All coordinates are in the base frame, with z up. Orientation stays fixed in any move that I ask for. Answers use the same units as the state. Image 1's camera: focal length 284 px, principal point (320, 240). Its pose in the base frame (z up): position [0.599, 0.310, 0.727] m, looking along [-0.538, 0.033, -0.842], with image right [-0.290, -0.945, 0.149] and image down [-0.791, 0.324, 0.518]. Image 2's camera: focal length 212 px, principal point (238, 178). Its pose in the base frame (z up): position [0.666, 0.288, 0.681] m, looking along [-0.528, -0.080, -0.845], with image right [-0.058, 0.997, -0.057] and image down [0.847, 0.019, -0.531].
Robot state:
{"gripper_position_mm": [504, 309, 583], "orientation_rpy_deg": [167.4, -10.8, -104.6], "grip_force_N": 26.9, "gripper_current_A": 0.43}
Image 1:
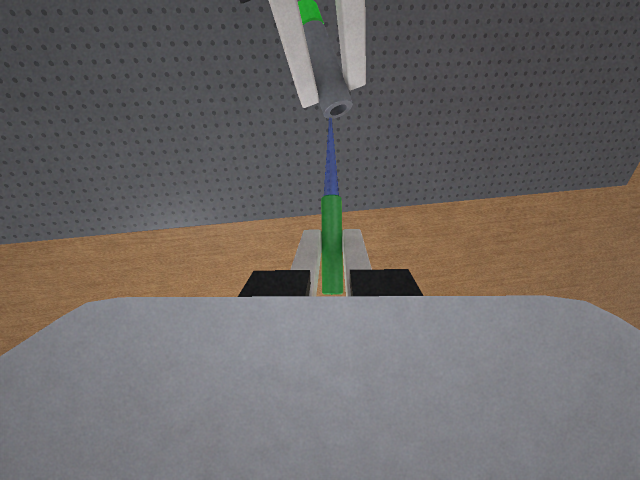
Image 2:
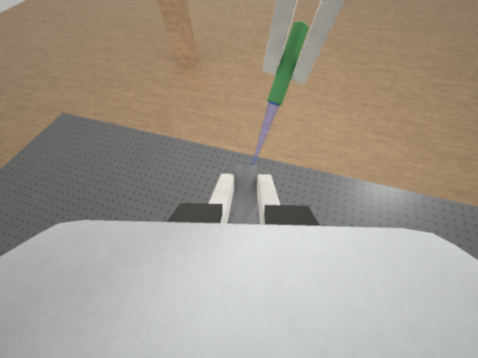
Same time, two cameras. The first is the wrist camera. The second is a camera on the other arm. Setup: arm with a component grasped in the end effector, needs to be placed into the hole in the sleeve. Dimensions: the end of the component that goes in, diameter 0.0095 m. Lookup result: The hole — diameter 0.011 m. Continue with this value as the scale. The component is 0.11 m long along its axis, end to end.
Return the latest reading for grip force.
26.9 N

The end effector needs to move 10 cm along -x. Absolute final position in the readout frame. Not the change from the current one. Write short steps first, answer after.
Now at [504, 309, 583]
Move by [-100, 0, 0]
x: 504 - 100 = 404
y: 309 + 0 = 309
z: 583 + 0 = 583
Answer: [404, 309, 583]
